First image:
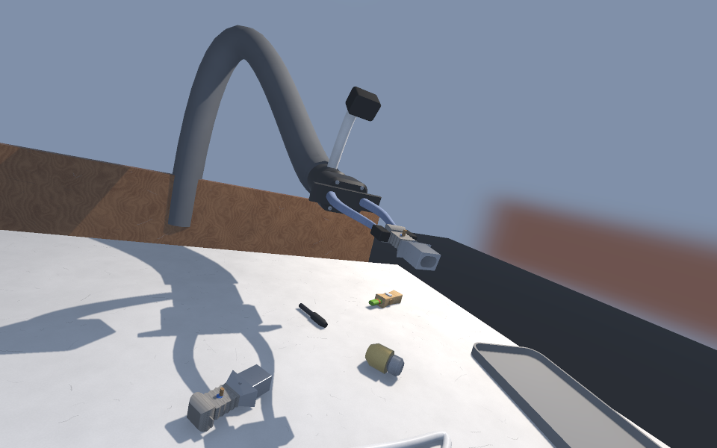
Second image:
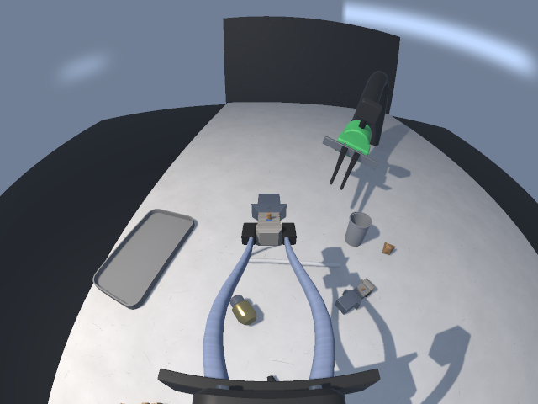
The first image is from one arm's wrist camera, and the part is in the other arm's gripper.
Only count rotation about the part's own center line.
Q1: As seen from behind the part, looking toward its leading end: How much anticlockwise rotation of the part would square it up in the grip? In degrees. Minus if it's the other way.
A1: 0.0
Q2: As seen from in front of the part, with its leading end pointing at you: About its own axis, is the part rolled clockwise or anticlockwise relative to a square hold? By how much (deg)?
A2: 0.0°
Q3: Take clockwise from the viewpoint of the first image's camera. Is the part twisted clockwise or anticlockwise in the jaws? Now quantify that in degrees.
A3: 0.0°
